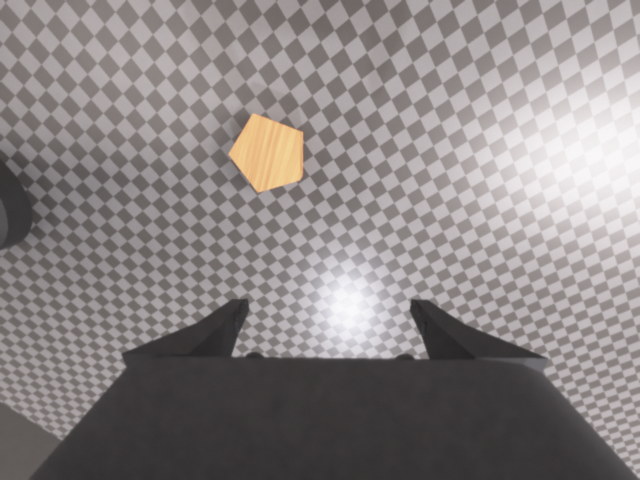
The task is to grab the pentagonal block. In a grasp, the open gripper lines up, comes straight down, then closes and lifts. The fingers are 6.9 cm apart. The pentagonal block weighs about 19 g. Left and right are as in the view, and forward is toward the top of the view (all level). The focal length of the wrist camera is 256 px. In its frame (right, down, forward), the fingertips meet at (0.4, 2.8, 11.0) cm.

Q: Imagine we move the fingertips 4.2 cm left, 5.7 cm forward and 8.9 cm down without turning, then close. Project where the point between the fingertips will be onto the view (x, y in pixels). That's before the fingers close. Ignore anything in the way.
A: (266, 152)

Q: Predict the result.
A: It's held firmly, and lifts cleanly.
